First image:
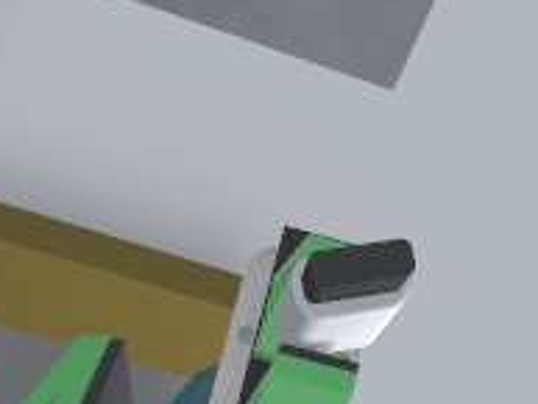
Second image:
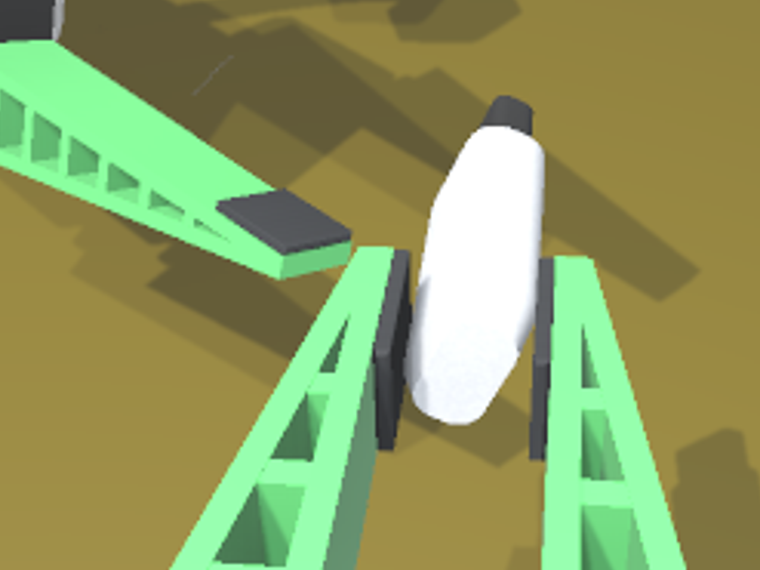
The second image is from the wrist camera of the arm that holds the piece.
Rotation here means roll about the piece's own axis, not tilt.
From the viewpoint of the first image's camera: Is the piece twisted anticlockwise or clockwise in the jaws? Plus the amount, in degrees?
24.3° anticlockwise

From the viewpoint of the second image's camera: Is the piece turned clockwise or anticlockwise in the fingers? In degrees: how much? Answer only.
24.3° clockwise
